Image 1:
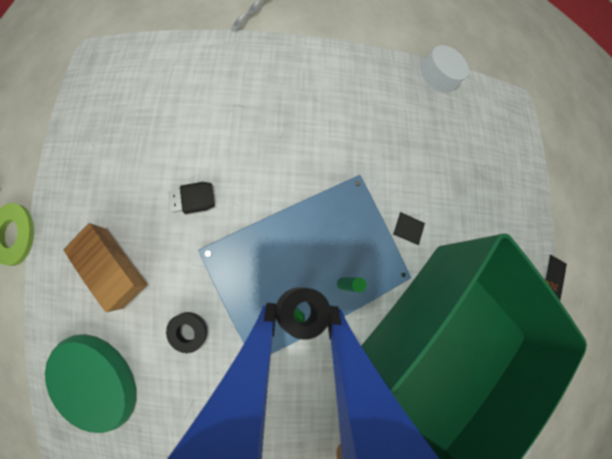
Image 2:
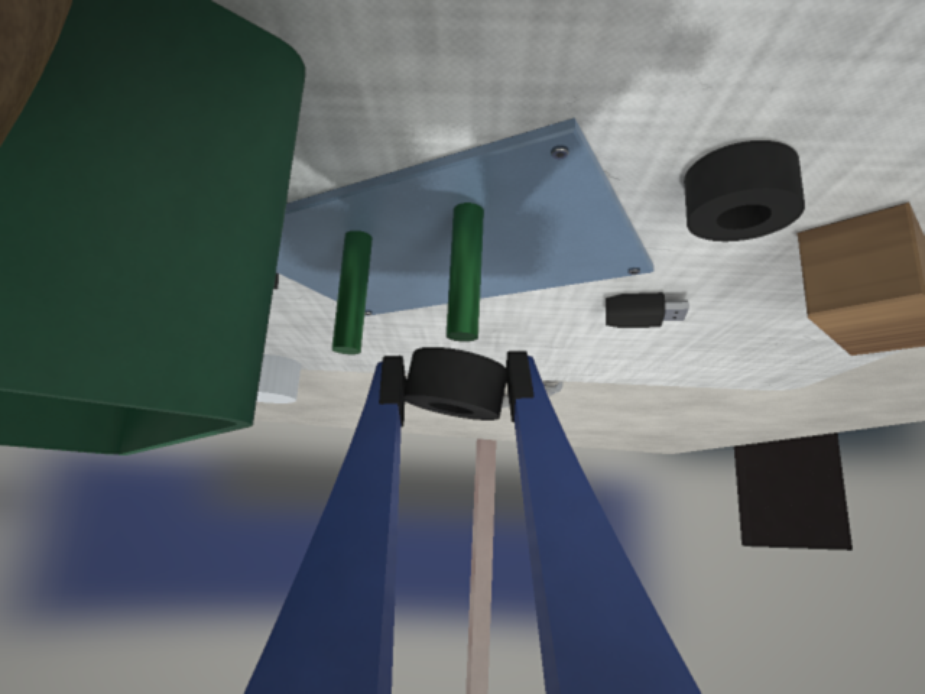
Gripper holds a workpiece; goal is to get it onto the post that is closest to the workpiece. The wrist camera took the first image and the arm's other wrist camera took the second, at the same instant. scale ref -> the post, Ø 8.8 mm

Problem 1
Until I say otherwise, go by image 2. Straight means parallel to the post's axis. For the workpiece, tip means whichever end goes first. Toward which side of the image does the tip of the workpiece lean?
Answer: Right
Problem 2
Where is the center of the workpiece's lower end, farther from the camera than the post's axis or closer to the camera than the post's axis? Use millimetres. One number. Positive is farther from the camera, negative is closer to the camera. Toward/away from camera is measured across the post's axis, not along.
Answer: 4.4
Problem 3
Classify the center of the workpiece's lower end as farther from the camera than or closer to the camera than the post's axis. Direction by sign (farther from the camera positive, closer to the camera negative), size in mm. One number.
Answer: 4.4
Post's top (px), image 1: (297, 317)
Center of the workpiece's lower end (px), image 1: (299, 311)
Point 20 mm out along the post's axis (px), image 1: (302, 323)
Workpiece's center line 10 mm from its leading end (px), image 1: (304, 313)
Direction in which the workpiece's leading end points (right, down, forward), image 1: [-0.29, 0.13, 0.95]
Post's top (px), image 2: (462, 337)
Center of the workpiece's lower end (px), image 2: (460, 362)
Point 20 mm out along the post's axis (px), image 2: (458, 411)
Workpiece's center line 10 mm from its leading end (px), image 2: (453, 398)
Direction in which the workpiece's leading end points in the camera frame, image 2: [0.19, -0.94, 0.26]
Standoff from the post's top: 5.8 mm
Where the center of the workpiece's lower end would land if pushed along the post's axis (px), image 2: (461, 341)
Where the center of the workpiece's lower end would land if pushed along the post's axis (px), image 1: (298, 310)
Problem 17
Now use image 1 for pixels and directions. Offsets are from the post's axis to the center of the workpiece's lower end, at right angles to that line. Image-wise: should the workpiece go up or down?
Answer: Down
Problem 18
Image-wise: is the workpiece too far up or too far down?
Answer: Too far up
